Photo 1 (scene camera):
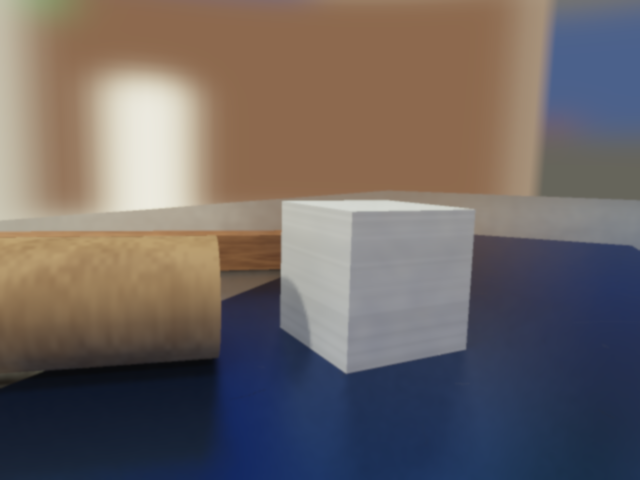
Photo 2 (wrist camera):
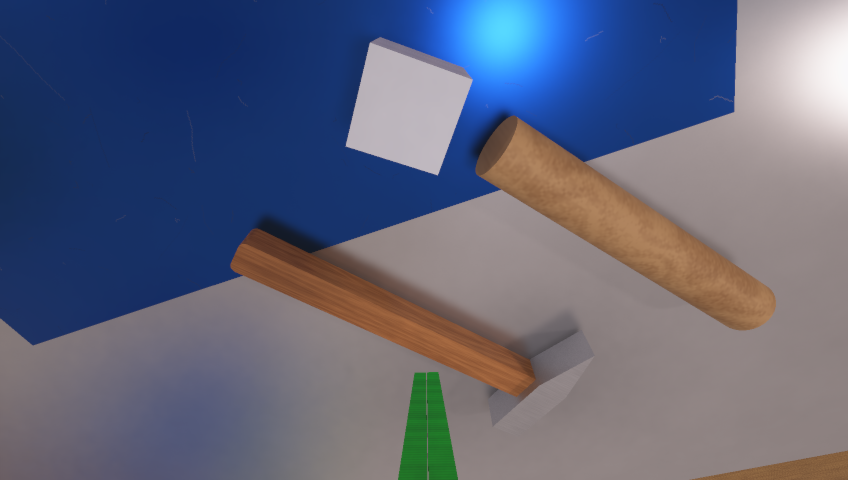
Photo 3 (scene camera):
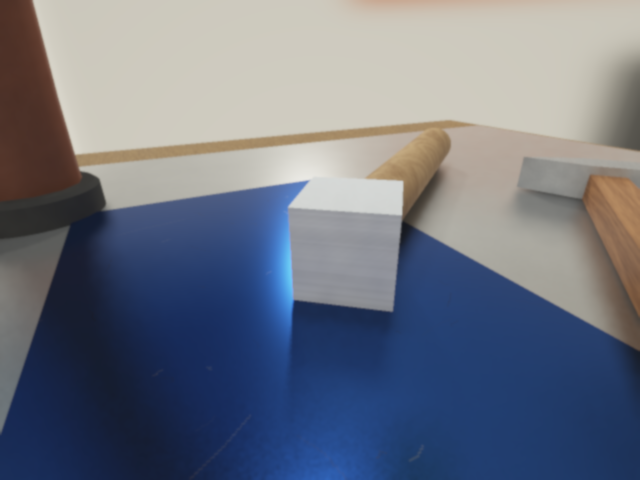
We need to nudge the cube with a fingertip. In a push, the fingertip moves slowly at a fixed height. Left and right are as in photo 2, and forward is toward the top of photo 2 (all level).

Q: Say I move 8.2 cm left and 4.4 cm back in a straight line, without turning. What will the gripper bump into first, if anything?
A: Nothing
